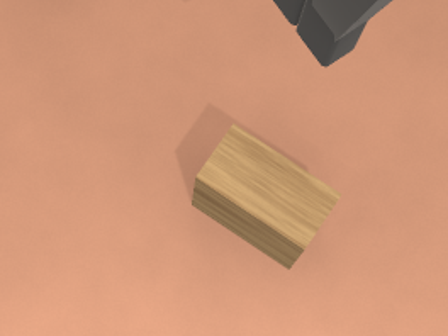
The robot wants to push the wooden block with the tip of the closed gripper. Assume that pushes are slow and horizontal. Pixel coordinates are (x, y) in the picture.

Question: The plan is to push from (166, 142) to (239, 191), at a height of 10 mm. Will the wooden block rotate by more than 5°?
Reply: No
